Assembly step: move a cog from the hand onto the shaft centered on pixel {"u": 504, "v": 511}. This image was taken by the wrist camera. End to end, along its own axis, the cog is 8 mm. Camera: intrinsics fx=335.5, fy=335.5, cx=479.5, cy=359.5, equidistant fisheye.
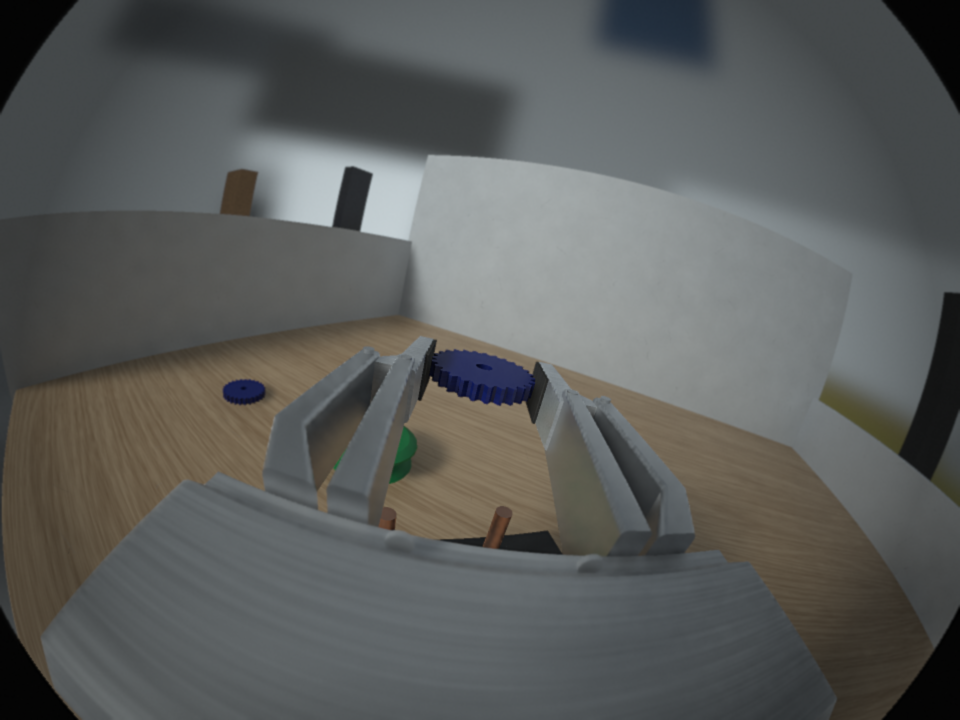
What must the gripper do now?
Shift the cog 28.8 mm right and 33.1 mm toward the camera. Then push it straight on.

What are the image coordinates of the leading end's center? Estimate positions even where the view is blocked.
(480, 381)

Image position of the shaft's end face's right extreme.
(512, 514)

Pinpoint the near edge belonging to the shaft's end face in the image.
(503, 517)

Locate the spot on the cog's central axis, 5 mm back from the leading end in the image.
(482, 372)

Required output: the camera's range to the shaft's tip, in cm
16.7 cm

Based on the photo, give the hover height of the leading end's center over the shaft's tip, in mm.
49.5 mm

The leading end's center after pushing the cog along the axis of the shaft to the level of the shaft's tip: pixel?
(461, 461)

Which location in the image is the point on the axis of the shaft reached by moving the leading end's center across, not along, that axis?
(534, 424)

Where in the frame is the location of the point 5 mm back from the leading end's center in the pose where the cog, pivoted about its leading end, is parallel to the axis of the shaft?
(482, 372)
